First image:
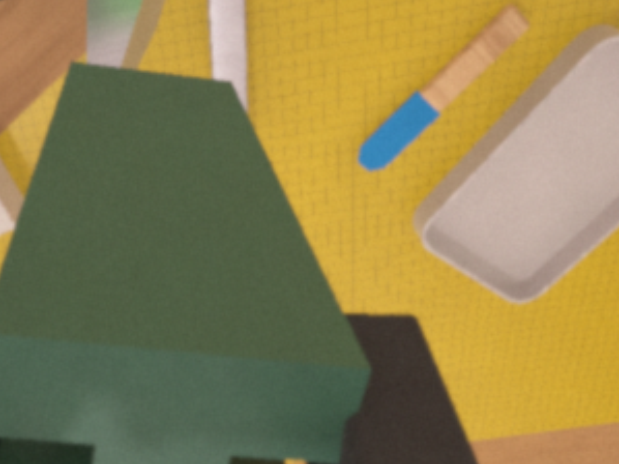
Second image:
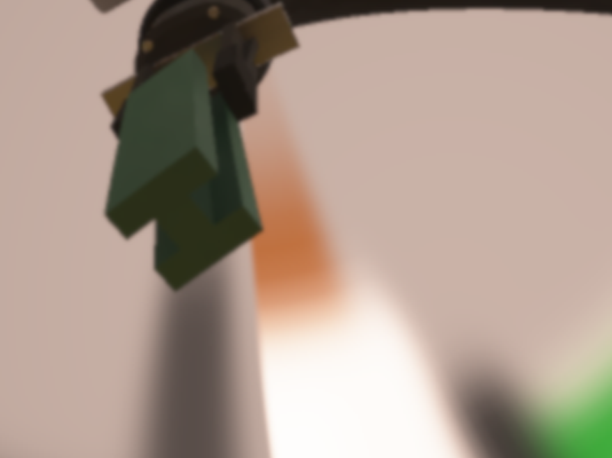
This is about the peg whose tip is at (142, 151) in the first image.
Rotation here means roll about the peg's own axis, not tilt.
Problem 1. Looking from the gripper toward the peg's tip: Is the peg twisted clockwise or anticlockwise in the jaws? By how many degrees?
Clockwise, 8°
